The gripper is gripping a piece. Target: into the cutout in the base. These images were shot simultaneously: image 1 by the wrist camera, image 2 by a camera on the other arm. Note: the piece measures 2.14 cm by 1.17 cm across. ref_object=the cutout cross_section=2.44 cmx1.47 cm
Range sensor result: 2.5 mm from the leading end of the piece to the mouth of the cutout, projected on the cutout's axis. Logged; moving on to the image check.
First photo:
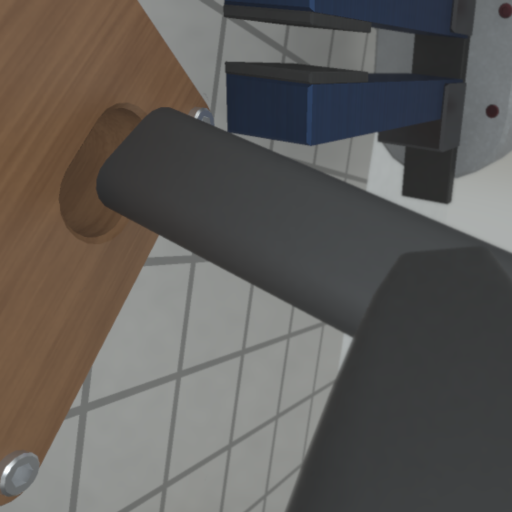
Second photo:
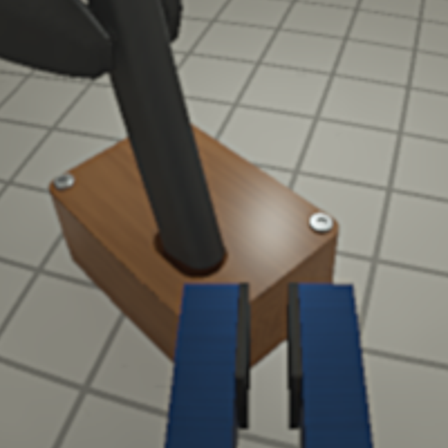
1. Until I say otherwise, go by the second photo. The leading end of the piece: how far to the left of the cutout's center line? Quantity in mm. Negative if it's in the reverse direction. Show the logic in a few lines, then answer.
Tip at [195, 251], cutout at [187, 247]
Gap along the axis ≈ 2.5 mm
Pushed straight in, it lands at [195, 257]
Its miss has a component of 6.8 px right
Scale that way ≈ 3.5 px/mm
Offset = 6.8 / 3.5 = 1.9 mm
So: -1.9
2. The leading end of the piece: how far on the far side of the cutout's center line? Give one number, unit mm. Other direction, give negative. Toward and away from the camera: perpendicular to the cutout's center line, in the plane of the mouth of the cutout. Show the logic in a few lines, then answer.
The second photo: tip at [195, 251], cutout at [187, 247]
The first photo: tip at [140, 157], cutout at [113, 173]
Let g be the gap along the axis, d the offset away from the second photo's camera, and s the offset to the right in the second photo
s ≈ 1.9 mm
In the second photo it looks -1.4 mm out along the axis: 0.67 g + 0.74 d - 0.01 s = -1.4
In the first photo it looks 3.8 mm out along the axis: 0.74 g - 0.6 d - 0.31 s = 3.8
Solving: g = 2.5 mm, d = -4.2 mm
So: -4.2
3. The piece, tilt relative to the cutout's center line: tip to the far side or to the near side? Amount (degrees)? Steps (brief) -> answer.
Tip at [195, 251]
50 mm back along its center line: [146, 88]
If it were straight, that would be at [177, 104]
The difference has a component of 24.8 px to the far side
At about 2.38 px/mm, that's 24.8 / 2.38 = 10.4 mm
Its rear end leans asin(10.4 / 50) = 12° that way, so its tip points to the near side
So: Near side, 12°
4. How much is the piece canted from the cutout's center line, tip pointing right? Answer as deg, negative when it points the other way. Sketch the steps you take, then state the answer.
Tip at [195, 251]
50 mm back along its center line: [146, 88]
If it were straight, that would be at [177, 104]
The difference has a component of 30.2 px left
At about 4.28 px/mm, that's 30.2 / 4.28 = 7.1 mm
Its rear end leans asin(7.1 / 50) = 8° that way, so its tip points right
So: +8
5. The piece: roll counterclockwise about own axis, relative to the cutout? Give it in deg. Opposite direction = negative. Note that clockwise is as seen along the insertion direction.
0
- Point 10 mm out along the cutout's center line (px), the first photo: [162, 181]
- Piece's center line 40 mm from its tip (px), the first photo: [320, 242]
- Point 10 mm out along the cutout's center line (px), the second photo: [184, 223]
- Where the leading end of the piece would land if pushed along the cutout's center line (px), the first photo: [128, 155]
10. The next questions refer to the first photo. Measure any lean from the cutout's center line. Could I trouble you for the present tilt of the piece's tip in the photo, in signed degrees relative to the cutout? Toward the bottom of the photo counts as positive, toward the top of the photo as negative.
-13°
